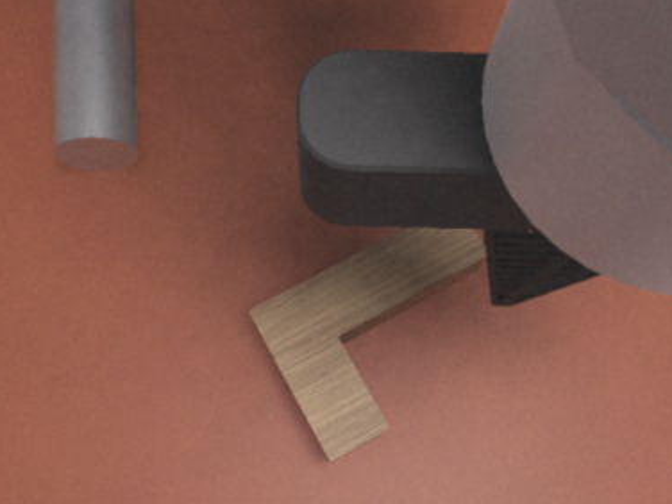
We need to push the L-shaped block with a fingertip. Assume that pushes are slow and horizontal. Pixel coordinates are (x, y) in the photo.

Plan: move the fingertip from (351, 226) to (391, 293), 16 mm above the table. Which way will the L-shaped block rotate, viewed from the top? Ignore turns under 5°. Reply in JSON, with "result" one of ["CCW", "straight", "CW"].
{"result": "CW"}
